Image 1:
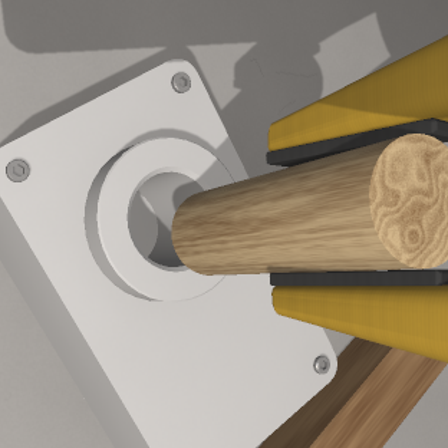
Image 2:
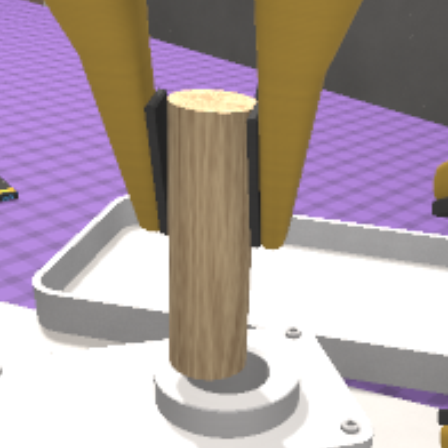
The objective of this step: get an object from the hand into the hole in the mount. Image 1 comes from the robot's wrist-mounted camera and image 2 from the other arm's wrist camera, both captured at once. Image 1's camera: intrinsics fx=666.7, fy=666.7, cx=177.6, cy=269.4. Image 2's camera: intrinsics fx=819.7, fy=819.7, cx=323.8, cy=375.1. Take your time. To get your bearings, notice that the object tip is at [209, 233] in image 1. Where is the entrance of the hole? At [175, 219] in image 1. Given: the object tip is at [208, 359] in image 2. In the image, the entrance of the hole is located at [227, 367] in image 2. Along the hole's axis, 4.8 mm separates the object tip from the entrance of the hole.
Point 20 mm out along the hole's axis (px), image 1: [226, 211]
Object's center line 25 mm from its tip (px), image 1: [276, 223]
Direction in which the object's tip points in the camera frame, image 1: [-0.43, 0.02, 0.90]
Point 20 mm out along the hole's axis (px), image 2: [228, 293]
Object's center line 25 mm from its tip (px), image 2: [210, 259]
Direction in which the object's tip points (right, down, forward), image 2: [-0.09, 0.85, 0.52]
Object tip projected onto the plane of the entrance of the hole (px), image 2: [208, 377]
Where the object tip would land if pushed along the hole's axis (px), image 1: [197, 234]
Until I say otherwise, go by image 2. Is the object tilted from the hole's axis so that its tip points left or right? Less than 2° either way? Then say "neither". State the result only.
neither
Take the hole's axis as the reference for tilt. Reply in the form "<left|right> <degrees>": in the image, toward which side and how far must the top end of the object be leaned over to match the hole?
left 2
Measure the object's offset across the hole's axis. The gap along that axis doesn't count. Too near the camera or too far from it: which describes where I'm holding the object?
Too near the camera.
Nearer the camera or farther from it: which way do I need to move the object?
Farther from it.
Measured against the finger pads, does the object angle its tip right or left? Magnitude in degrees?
0°
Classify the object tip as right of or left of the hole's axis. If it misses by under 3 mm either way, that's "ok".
Left
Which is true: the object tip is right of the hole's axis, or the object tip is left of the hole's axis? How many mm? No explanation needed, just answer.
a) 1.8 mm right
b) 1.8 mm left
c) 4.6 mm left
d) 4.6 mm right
c
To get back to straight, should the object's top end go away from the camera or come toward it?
Toward
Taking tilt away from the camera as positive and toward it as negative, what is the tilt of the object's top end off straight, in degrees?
+2°
